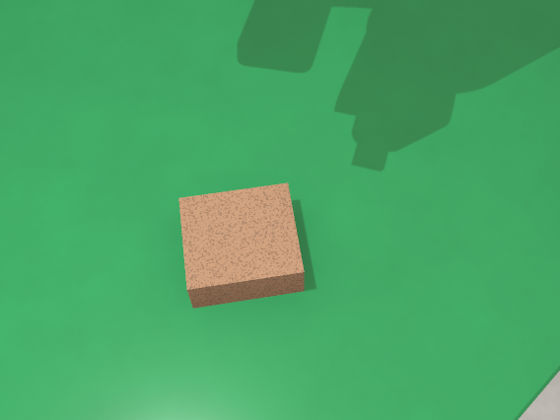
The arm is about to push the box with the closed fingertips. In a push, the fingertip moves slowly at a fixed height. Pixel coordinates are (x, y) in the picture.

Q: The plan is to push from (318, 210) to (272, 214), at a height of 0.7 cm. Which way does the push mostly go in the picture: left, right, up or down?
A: left

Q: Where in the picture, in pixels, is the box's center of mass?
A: (241, 244)

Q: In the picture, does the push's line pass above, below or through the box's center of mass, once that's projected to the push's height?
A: Above it

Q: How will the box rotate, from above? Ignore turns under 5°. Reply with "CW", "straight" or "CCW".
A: CCW
